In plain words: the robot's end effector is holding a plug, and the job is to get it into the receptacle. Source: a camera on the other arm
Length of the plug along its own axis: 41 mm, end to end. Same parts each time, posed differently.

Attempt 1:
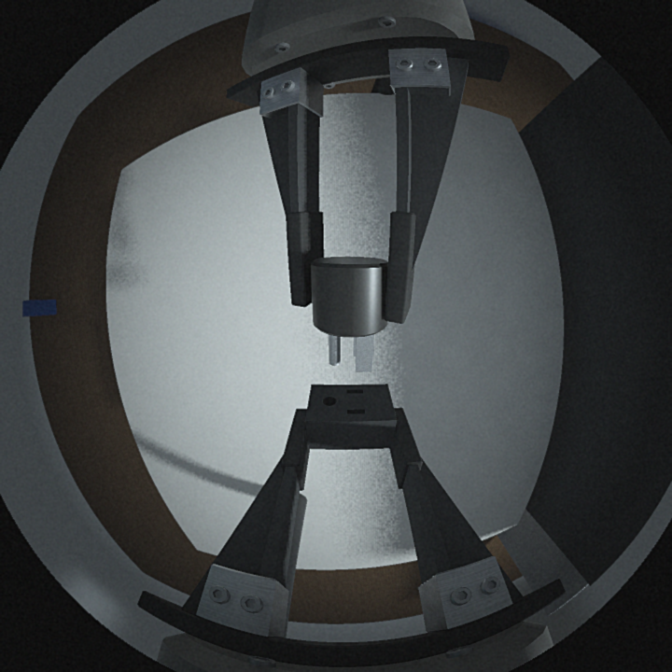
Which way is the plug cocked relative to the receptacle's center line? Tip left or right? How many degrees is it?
0 degrees
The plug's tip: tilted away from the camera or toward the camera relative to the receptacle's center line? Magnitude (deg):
3 degrees toward
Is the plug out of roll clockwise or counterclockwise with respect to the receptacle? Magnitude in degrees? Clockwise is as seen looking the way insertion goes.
2 degrees counterclockwise
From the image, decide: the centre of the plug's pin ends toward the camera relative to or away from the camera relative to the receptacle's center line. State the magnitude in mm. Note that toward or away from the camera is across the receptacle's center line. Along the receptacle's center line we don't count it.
5.4 mm away
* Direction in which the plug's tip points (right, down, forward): [0.00, 0.92, 0.39]

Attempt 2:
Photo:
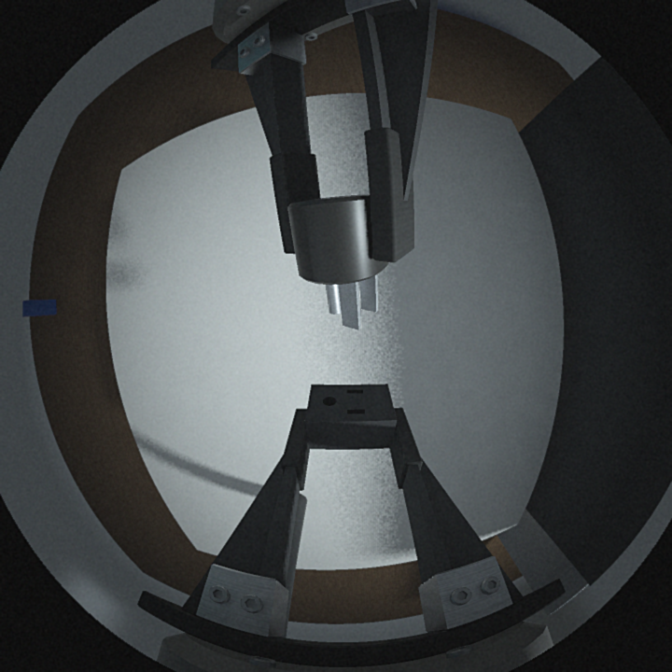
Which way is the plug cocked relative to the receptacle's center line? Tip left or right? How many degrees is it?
5 degrees right
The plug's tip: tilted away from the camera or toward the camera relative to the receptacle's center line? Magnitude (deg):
8 degrees away
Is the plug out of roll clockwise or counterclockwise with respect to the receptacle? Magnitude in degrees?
34 degrees clockwise
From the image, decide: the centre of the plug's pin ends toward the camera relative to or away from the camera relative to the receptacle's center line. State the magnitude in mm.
4.3 mm away
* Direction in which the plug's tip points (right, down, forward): [0.09, 0.83, 0.55]

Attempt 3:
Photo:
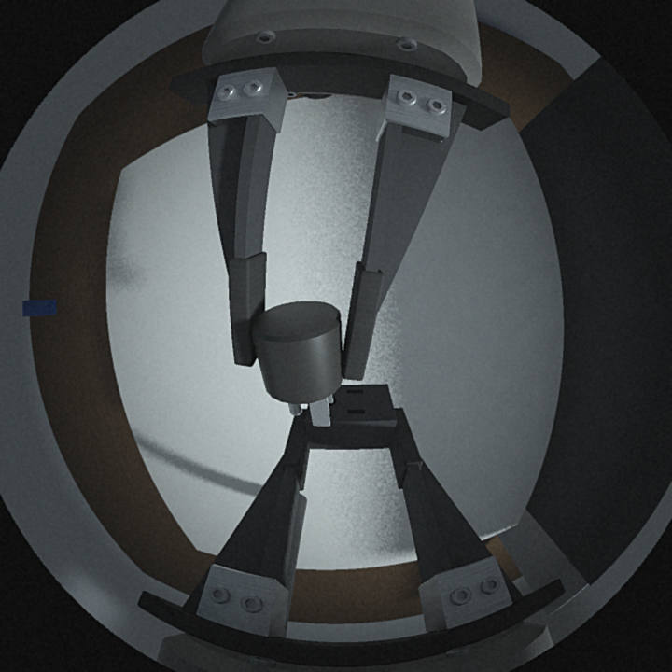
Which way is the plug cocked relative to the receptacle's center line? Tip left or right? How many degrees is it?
2 degrees right
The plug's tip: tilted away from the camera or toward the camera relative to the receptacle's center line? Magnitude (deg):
1 degree toward
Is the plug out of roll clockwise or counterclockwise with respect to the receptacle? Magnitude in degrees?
2 degrees clockwise
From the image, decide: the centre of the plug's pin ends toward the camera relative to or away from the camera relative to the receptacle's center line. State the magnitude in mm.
7.5 mm toward
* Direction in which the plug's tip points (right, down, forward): [0.04, 0.90, 0.43]

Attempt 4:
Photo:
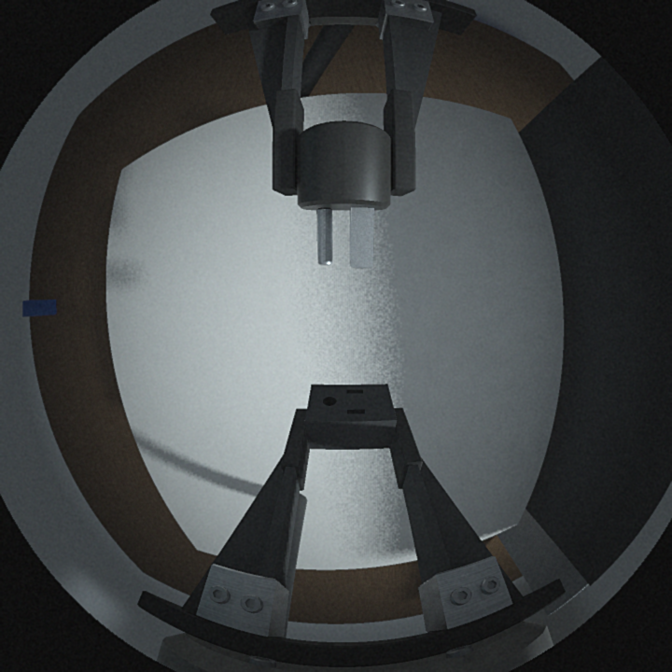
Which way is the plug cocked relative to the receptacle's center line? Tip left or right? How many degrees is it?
0 degrees
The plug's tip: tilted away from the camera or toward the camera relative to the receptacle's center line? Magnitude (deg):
0 degrees
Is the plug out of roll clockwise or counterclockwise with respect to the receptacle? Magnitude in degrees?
0 degrees
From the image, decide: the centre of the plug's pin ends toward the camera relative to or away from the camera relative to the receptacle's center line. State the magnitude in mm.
0.0 mm
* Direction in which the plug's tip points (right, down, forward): [0.00, 0.90, 0.44]

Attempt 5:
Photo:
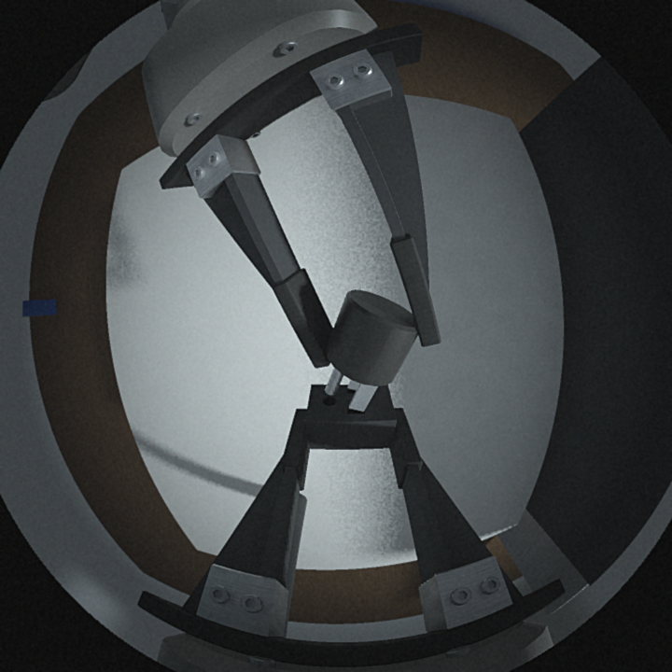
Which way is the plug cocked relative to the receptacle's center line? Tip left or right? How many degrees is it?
20 degrees left
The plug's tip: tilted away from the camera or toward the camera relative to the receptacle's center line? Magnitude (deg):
2 degrees toward
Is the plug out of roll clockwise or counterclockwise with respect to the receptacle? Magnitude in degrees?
1 degree counterclockwise
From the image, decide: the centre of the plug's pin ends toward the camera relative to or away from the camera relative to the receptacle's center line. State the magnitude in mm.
0.4 mm toward
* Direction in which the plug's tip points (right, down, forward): [-0.34, 0.85, 0.39]
